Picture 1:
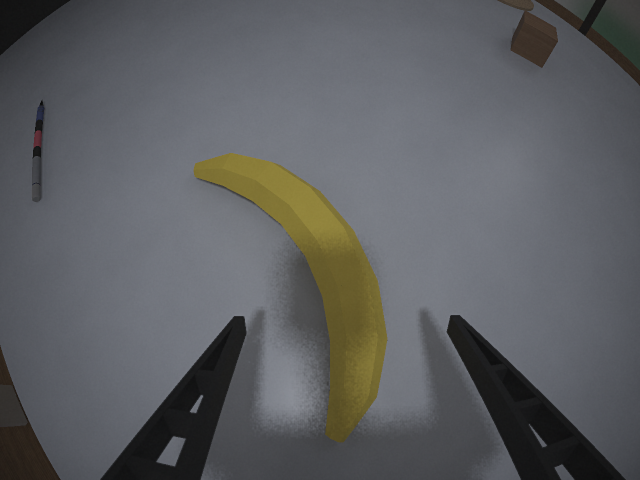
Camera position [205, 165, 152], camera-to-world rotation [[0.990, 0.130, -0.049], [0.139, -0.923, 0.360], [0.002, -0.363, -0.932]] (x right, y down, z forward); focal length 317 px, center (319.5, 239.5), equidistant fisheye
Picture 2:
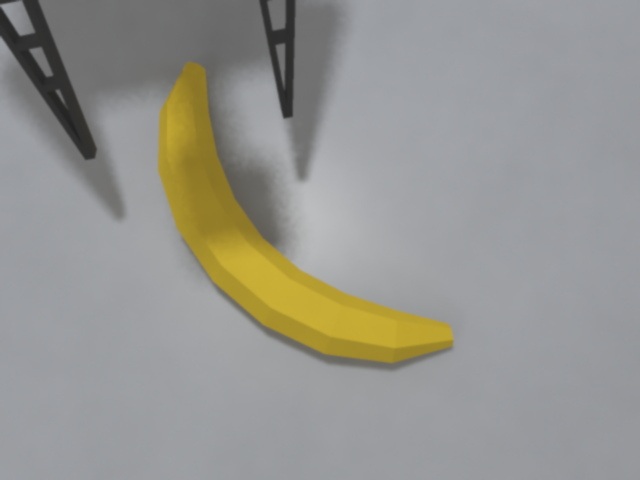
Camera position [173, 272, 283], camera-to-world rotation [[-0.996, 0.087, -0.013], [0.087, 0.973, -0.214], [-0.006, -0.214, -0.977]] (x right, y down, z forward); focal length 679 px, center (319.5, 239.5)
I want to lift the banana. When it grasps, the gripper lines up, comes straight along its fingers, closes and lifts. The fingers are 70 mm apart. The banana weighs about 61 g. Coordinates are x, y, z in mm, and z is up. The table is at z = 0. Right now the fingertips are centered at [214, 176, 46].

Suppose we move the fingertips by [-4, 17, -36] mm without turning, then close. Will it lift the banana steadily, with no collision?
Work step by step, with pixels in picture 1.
Open fingertips: [261, 295] and [412, 296]
Their height above the table: 10 mm
Way in: clear.
The fingers overlap it by 19 mm from their tips.
Width at the pads: 26 mm
Once gripped, the pads press on it head-on.
Weight: about 61 g
Center of mass: [310, 254]
The pads can hold that.
Answer: Yes.
